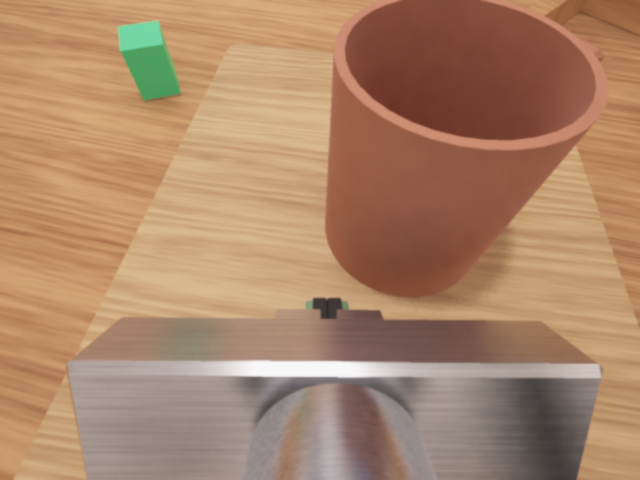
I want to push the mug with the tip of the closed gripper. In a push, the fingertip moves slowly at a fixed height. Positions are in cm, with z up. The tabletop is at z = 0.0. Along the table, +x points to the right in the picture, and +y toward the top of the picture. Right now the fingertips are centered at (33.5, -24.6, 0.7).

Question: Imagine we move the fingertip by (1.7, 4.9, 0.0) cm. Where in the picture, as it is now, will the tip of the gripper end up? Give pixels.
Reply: (357, 224)

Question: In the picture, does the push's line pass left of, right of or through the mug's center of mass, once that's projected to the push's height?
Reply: Left of it

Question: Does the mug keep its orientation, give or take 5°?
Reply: No

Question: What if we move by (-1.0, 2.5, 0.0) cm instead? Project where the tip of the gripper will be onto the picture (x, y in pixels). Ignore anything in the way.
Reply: (306, 262)
